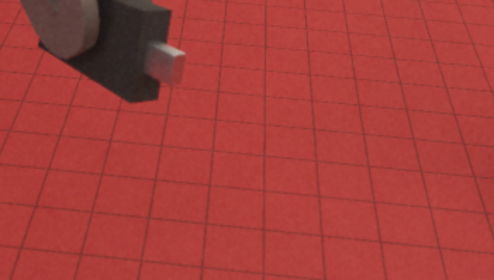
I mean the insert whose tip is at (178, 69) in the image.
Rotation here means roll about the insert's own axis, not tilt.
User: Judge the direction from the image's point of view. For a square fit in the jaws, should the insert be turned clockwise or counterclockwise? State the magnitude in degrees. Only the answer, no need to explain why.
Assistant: counterclockwise, 16°
